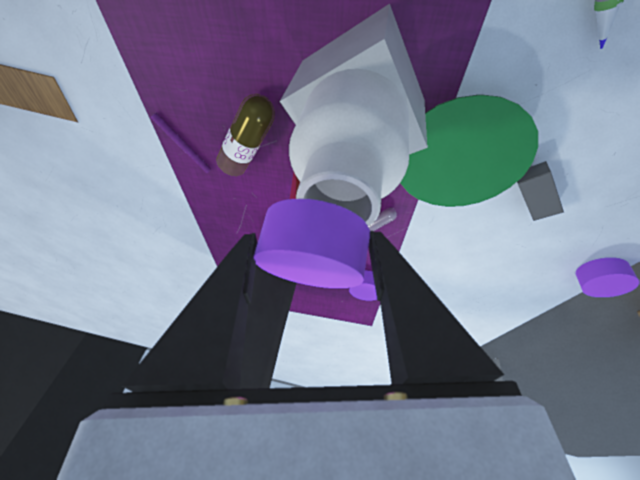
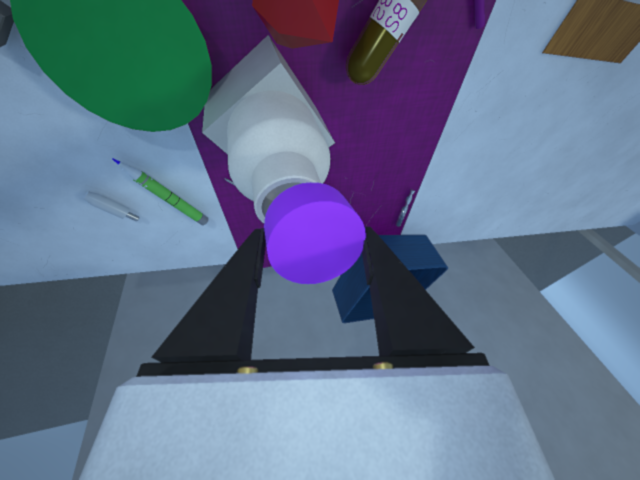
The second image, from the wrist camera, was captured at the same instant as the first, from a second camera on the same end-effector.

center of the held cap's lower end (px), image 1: [317, 226]
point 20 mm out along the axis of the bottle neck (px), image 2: [299, 238]
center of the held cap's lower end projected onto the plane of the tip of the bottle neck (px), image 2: [303, 205]
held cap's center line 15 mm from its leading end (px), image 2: [316, 242]
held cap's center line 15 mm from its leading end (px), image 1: [310, 263]
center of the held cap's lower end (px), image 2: [308, 223]
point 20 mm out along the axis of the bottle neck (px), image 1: [328, 245]
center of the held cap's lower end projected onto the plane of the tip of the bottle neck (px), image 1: [323, 203]
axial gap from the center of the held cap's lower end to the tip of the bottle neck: 12.1 mm
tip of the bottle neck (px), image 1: [337, 206]
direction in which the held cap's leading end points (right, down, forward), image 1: [0.19, -0.91, 0.38]
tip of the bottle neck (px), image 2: [291, 206]

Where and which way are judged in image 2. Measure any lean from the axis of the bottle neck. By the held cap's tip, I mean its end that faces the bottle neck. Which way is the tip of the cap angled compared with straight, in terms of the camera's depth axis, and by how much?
Away from the camera, 16°

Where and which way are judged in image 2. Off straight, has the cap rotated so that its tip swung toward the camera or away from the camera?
Away from the camera
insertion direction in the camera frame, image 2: [-0.24, -0.75, 0.62]

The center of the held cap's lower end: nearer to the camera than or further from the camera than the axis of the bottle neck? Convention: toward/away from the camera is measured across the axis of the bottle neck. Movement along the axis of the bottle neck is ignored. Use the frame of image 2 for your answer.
further

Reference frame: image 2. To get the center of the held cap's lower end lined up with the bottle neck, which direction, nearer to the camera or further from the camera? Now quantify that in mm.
nearer, 1.3 mm
